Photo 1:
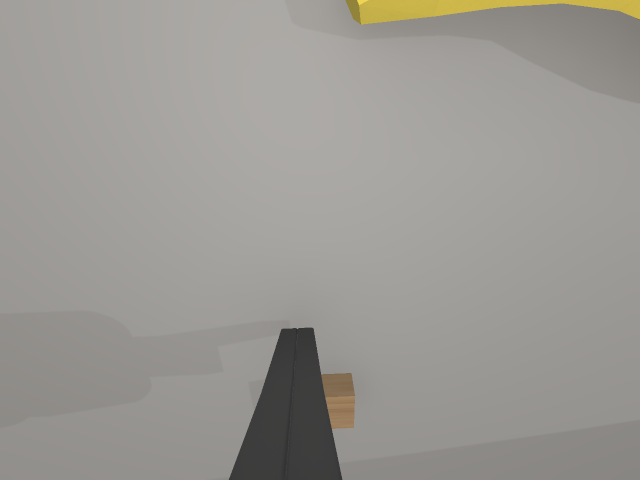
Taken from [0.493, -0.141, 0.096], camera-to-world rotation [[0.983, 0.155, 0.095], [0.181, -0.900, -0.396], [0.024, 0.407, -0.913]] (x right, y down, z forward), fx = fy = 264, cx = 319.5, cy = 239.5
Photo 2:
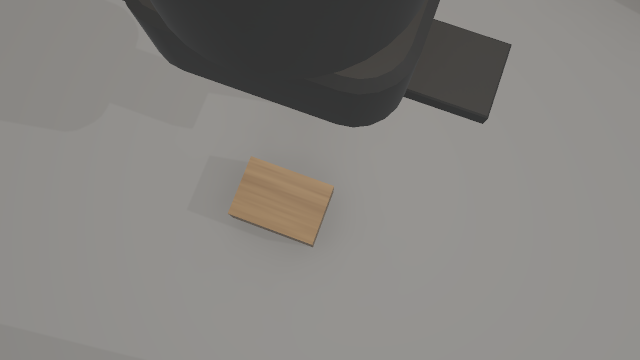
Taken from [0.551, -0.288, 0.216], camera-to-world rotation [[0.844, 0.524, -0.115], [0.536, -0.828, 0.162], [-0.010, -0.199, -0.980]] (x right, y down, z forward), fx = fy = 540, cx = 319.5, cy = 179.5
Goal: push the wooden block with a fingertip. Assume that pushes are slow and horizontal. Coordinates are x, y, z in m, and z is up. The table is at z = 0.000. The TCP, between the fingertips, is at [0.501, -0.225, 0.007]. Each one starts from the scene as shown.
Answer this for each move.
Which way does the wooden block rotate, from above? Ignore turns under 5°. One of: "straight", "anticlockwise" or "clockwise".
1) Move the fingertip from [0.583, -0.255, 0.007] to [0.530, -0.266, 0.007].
straight
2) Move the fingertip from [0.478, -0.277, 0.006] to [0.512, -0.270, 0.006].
straight
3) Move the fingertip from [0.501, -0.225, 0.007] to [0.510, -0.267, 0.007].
anticlockwise
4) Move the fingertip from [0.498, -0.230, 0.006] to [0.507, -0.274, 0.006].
anticlockwise
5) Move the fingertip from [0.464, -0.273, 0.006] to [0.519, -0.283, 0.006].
anticlockwise
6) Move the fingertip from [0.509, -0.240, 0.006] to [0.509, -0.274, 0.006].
anticlockwise
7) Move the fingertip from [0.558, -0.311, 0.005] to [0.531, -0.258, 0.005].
anticlockwise
